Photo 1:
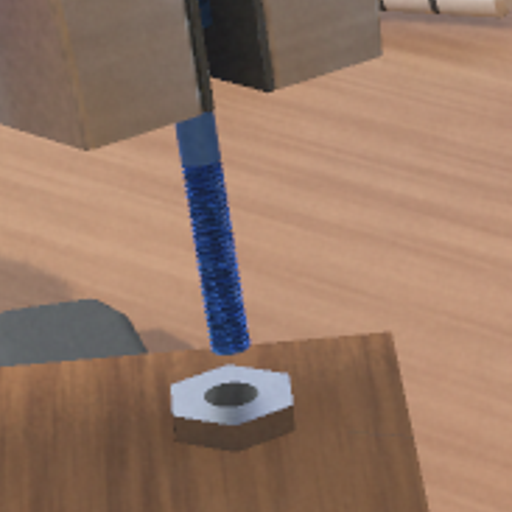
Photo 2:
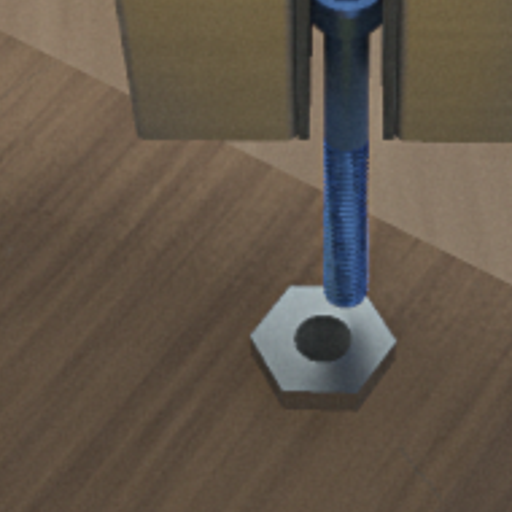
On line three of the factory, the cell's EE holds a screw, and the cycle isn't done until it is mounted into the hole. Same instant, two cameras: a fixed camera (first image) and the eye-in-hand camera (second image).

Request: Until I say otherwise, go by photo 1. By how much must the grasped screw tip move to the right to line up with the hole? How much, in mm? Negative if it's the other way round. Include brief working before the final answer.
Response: Leading end at (230, 348), hole at (231, 394)
Gap along the axis ≈ 2.5 mm
Pushed straight in, it lands at (233, 379)
Its miss has a component of 3.6 px to the right
Scale that way ≈ 13.76 px/mm
Offset = 3.6 / 13.76 = 0.3 mm
So: -0.3
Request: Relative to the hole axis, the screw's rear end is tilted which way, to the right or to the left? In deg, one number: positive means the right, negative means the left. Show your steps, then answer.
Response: Leading end at (230, 348)
10 mm back along its center line: (210, 219)
If it were straight, that would be at (219, 223)
The difference has a component of 8.8 px to the left
At about 14.0 px/mm, that's 8.8 / 14.0 = 0.6 mm
Its rear end leans asin(0.6 / 10) = 3° that way, so its leading end points to the right
So: -3
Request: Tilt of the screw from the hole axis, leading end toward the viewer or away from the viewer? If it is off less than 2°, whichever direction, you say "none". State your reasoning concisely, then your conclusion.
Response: If it were straight, the screw would be seen about 64° from end-on
It's seen about 70° from end-on
Its rear end leans 70 - 64 = 6° away from the viewer, so its leading end points toward the viewer
So: Toward
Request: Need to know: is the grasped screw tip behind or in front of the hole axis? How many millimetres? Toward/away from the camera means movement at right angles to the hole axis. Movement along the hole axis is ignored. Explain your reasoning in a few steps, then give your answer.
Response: Photo 1: leading end at (230, 348), hole at (231, 394)
Photo 2: leading end at (345, 293), hole at (323, 338)
Let g be the gap along the axis, d the offset away from photo 1's camera, and s the offset to the right in photo 1
s ≈ 0.3 mm
In photo 1 it looks 3.4 mm out along the axis: 0.89 g + 0.45 d = 3.4
In photo 2 it looks 1.6 mm across the axis (right is positive): 0.56 d + 0.83 s = 1.6
Solving: g = 2.6 mm, d = 2.4 mm
So: Behind, 2.4 mm
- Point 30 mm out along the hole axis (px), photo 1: (196, 5)
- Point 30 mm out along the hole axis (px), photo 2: (318, 35)
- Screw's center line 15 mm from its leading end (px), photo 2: (346, 129)
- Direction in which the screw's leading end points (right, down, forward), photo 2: [0.01, 0.80, 0.61]
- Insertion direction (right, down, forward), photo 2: [0.01, 0.71, 0.70]
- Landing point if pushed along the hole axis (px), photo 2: (345, 315)
